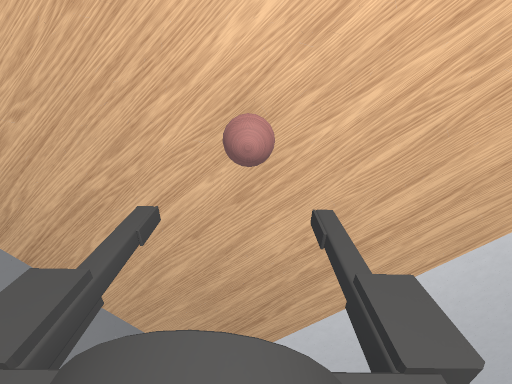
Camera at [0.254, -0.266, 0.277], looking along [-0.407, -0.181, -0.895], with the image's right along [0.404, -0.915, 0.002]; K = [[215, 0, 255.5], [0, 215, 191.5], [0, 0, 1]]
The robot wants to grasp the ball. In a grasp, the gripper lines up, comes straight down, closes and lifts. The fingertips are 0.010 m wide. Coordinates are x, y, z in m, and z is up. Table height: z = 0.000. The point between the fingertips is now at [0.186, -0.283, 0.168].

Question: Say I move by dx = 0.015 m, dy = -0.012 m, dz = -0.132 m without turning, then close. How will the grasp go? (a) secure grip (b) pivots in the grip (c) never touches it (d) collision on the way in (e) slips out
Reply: a
